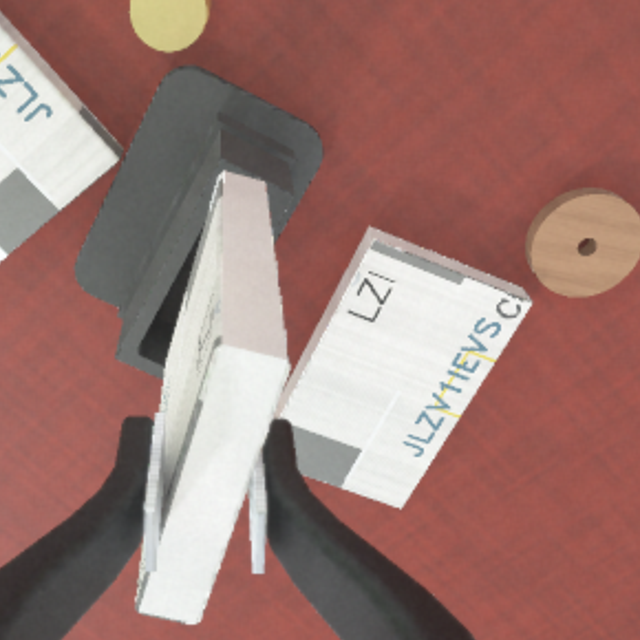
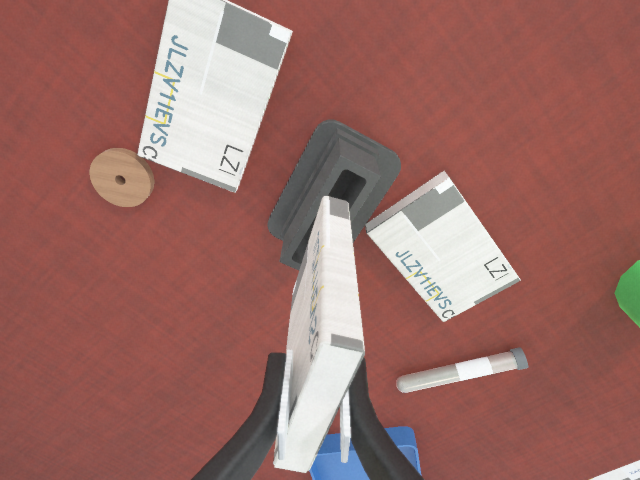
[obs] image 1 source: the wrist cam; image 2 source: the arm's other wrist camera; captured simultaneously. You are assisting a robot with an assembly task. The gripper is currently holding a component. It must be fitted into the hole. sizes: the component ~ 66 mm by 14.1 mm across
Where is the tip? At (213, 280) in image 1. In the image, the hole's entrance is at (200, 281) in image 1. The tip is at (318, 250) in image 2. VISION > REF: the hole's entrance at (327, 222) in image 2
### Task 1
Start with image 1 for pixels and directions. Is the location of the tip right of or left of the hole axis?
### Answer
Right
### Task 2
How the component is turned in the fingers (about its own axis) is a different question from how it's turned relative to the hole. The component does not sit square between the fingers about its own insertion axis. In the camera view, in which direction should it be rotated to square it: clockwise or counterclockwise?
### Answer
Counterclockwise
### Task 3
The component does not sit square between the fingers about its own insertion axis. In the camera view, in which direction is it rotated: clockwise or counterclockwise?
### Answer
Clockwise
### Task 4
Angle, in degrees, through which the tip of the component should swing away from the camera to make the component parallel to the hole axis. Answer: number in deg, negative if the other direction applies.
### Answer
0
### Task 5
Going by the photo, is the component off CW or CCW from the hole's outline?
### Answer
It's off 12° CCW.
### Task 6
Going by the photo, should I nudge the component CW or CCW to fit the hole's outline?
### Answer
Nudge it 12° CW.
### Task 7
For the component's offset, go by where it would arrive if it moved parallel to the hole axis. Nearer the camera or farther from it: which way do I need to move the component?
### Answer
Farther from it.
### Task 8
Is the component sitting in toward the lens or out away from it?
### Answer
in
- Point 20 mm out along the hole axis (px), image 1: (198, 308)
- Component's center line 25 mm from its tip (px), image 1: (212, 317)
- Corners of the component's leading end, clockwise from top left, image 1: (221, 170), (266, 183), (206, 378), (165, 368)
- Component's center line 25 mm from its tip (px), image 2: (318, 276)
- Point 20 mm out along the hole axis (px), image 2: (327, 239)
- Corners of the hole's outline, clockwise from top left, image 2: (344, 167), (368, 180), (312, 269), (290, 259)
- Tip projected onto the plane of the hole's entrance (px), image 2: (319, 234)
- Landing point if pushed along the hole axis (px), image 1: (214, 256)
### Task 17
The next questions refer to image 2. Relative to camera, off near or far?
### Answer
Far
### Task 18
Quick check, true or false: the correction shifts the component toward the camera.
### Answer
True
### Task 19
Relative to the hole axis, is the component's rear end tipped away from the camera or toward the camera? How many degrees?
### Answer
0°
